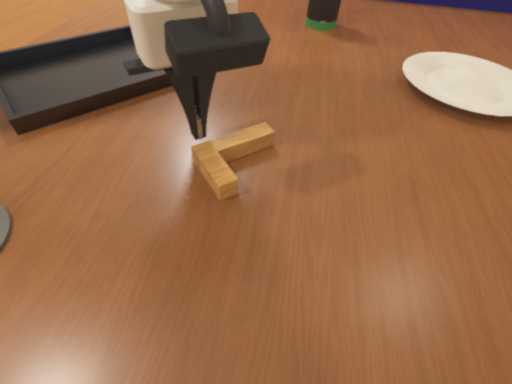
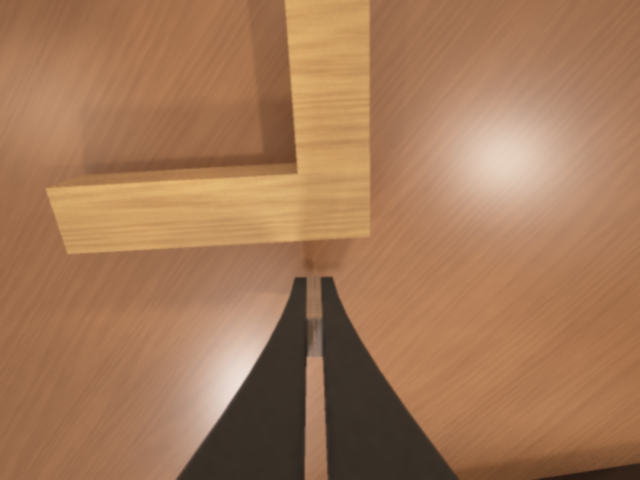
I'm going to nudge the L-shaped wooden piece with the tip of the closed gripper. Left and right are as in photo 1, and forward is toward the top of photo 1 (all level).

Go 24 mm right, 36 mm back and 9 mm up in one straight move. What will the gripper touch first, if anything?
The L-shaped wooden piece
